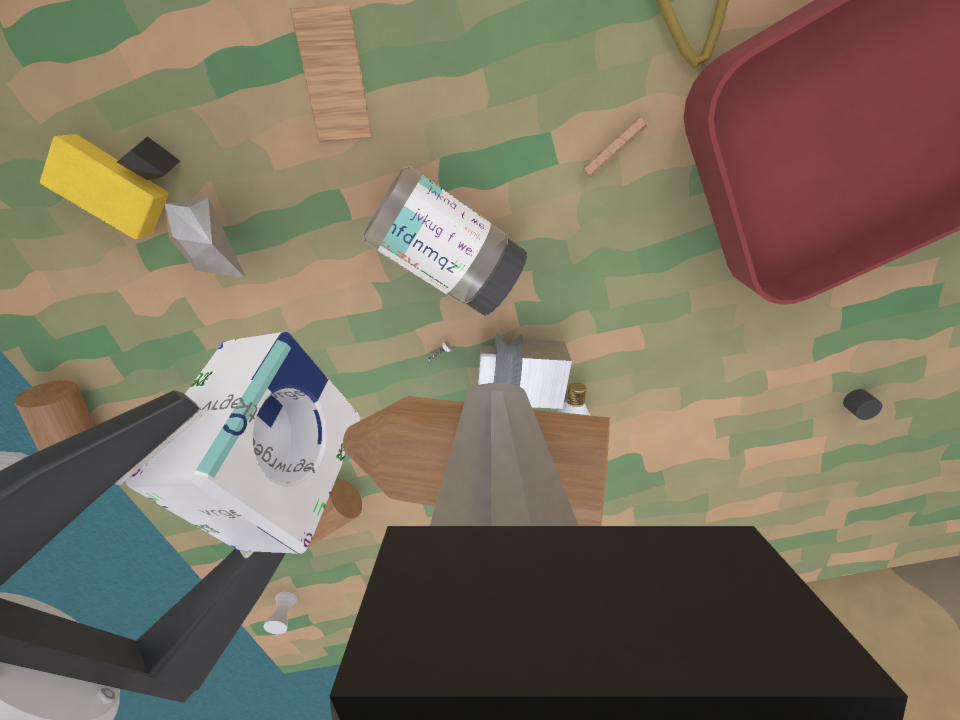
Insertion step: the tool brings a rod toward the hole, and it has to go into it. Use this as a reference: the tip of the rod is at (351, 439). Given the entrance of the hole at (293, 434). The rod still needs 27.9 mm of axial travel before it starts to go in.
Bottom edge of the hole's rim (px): (293, 482)
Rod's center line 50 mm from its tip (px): (508, 461)
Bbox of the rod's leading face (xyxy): [342, 425, 358, 453]
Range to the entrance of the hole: 17.5 cm
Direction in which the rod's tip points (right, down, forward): [-0.96, -0.08, 0.28]
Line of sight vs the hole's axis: 48°
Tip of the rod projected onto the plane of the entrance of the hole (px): (279, 442)
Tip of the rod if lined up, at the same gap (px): (362, 430)
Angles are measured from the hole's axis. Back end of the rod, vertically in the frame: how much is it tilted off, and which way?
10°, down
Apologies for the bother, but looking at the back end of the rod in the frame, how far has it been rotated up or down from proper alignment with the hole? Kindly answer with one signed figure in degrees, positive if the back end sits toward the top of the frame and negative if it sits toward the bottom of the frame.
-10°
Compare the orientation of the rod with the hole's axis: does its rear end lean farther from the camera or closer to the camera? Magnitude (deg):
Farther, 5°
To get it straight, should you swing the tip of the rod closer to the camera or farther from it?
farther
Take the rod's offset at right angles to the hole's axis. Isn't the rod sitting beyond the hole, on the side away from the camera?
No
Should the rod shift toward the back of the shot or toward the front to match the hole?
Toward the back
